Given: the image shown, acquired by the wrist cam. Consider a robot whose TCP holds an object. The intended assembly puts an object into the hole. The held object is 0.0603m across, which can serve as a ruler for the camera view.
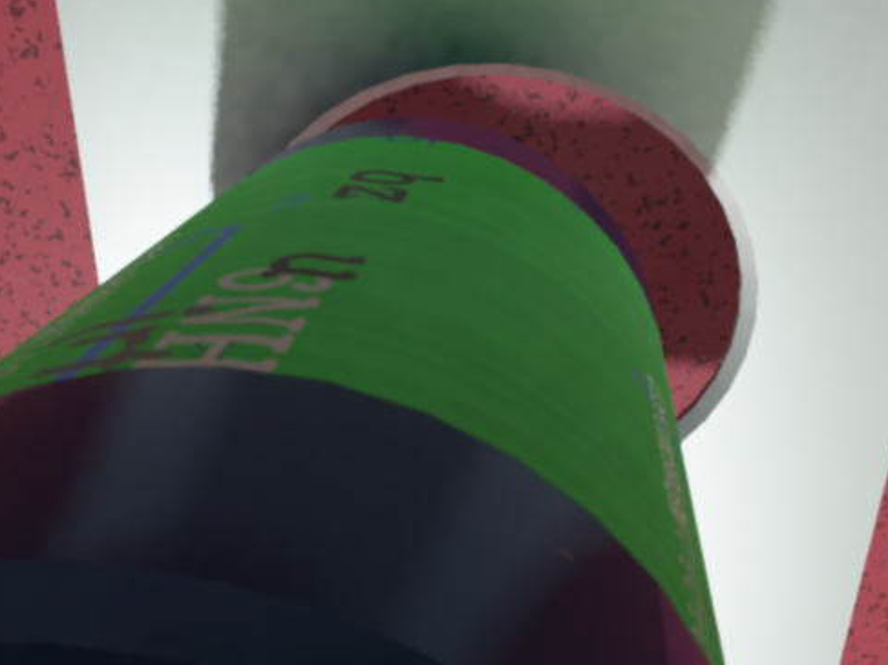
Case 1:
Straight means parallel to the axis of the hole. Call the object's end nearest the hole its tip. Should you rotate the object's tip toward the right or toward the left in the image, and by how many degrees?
Toward the left, 3°

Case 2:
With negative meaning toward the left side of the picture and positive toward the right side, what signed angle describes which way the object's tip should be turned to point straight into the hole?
-3°

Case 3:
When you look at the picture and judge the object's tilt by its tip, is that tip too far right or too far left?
The tip is too far right.

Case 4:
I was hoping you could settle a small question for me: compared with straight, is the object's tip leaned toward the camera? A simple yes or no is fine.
No

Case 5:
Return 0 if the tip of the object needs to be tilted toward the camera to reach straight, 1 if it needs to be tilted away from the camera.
0

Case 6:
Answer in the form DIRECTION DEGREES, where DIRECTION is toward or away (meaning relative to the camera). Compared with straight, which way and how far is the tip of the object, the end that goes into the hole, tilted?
away 16

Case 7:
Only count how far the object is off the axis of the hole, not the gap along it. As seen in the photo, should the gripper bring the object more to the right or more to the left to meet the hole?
It should bring it more to the right.

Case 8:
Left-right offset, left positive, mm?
9.4 mm

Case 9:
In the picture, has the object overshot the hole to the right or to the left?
It has overshot to the left.
